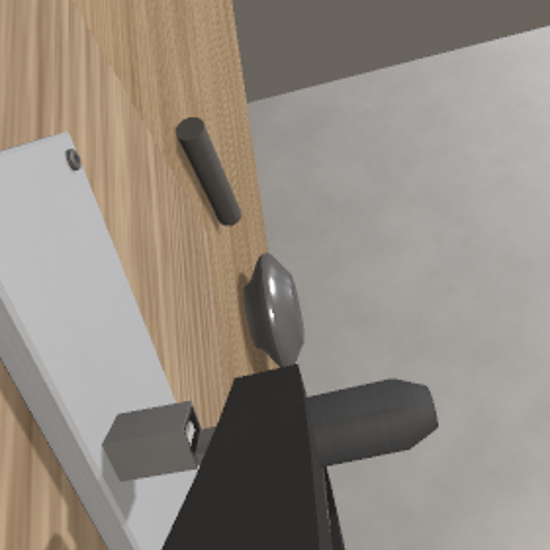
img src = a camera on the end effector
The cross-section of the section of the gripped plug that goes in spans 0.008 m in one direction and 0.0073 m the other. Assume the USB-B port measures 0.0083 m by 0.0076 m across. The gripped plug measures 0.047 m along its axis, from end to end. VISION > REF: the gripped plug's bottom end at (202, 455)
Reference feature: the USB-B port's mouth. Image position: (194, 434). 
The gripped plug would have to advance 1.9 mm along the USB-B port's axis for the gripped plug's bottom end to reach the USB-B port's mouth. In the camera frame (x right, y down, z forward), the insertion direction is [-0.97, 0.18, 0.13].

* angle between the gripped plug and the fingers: 90 deg
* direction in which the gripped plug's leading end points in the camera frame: [-0.97, 0.22, 0.11]
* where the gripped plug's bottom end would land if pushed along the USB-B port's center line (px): (193, 457)
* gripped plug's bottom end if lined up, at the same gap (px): (202, 432)

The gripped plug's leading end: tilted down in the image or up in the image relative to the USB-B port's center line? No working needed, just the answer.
down

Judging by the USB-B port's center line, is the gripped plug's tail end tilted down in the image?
no

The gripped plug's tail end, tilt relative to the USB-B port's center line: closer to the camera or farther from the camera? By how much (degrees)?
1 deg farther

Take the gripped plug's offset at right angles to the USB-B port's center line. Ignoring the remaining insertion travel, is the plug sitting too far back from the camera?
No.

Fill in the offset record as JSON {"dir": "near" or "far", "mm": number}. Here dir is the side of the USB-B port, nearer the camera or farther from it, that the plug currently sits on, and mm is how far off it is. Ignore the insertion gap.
{"dir": "near", "mm": 2.5}
